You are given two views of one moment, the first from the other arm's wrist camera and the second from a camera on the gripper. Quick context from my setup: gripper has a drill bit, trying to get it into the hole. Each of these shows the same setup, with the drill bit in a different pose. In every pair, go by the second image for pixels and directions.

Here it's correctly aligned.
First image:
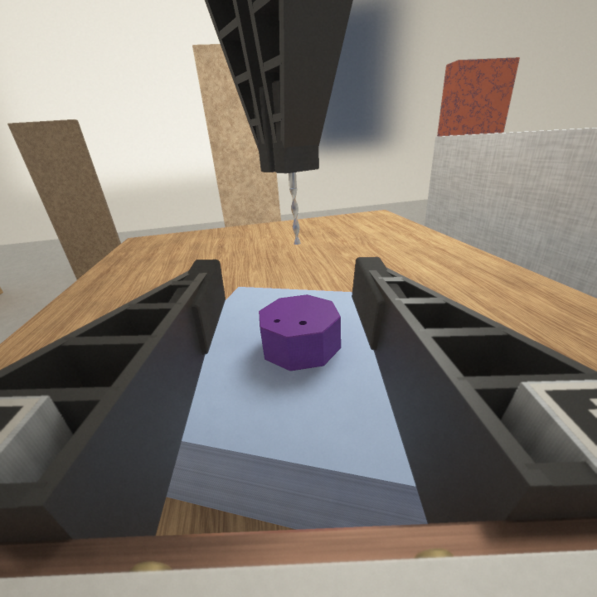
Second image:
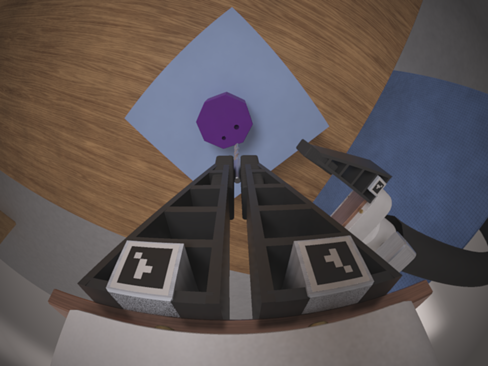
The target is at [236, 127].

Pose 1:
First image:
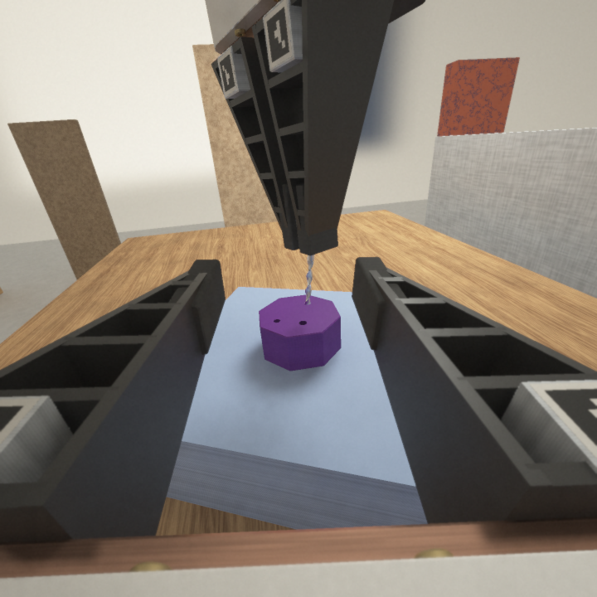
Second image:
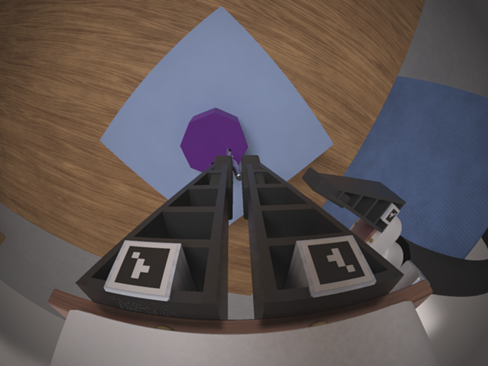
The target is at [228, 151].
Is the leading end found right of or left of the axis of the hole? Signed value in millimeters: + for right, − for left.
-0.8
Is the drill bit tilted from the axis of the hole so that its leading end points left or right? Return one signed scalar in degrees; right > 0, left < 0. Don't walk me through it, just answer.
-6
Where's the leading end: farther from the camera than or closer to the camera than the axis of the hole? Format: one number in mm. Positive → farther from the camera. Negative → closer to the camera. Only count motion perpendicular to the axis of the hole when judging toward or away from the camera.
-5.1
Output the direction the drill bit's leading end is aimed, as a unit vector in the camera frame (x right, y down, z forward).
[-0.20, -0.42, 0.89]

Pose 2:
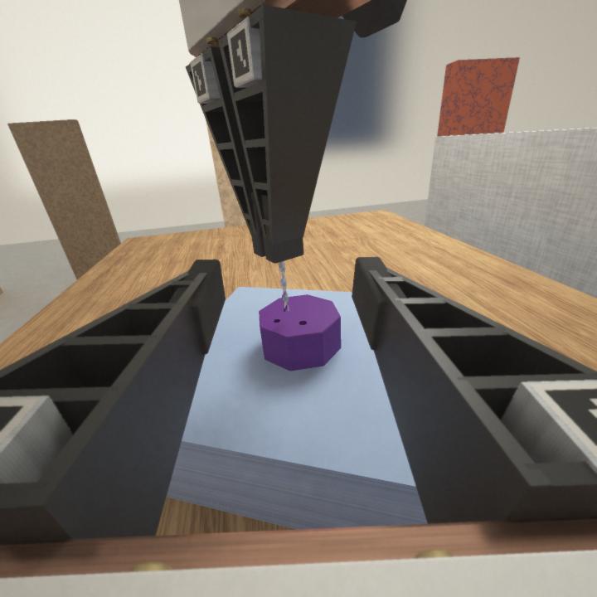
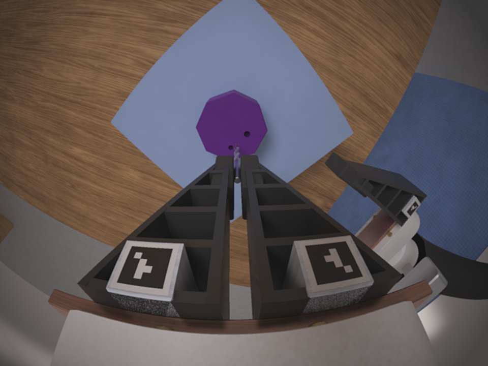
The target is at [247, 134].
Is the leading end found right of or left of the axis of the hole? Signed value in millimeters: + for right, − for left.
-8.8
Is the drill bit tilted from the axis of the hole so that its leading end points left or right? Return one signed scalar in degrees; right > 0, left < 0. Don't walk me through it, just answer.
0
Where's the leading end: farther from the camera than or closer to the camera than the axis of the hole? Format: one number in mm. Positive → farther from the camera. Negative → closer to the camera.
5.9
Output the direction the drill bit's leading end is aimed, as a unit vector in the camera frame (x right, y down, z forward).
[-0.04, -0.52, 0.85]
